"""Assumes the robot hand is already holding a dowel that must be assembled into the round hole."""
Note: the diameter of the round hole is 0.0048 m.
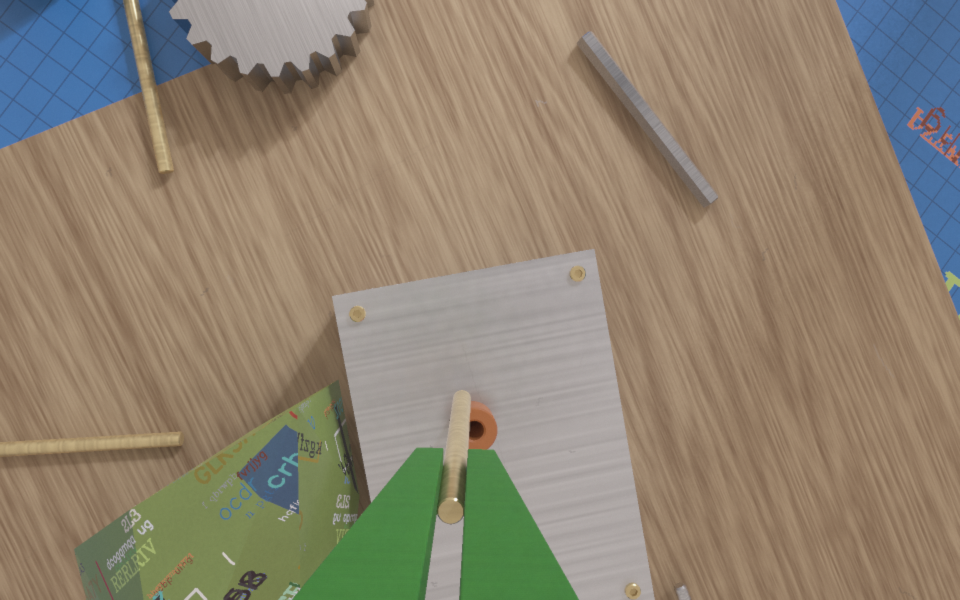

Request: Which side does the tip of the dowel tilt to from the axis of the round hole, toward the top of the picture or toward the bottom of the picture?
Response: Up
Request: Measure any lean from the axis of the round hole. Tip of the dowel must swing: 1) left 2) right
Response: 1
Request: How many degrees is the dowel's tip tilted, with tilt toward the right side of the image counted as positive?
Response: 5°
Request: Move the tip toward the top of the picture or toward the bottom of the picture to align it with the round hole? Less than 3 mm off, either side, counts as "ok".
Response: Down
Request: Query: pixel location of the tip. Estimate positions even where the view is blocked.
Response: (462, 398)
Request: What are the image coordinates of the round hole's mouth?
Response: (474, 430)
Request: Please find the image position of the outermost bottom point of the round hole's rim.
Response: (474, 440)
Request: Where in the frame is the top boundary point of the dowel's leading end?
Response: (462, 389)
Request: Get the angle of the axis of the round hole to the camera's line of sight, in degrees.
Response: 13 deg
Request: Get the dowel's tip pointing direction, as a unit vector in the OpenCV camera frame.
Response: [0.00, -0.14, 0.99]
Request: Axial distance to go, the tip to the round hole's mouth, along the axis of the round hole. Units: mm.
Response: Hard to tell when looking along the axis: roughly 4 to 22 mm. A side view would settle it.
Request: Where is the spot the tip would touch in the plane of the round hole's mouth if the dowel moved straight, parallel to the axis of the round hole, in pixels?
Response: (460, 394)
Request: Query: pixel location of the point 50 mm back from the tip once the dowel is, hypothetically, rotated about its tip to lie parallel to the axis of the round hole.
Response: (479, 452)
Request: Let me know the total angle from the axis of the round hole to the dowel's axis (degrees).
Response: 8 deg
